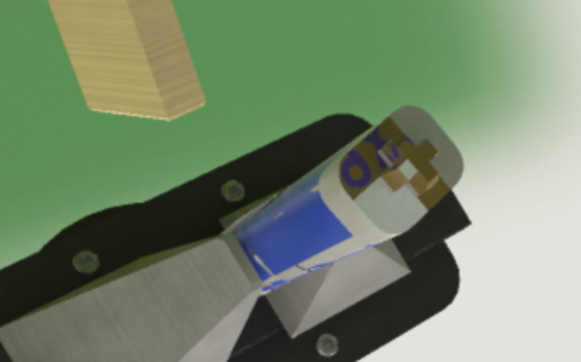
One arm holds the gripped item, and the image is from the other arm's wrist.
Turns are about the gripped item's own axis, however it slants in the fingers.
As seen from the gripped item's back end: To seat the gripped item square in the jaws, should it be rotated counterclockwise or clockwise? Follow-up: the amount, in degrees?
counterclockwise, 13°
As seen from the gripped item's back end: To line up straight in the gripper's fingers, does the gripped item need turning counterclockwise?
yes
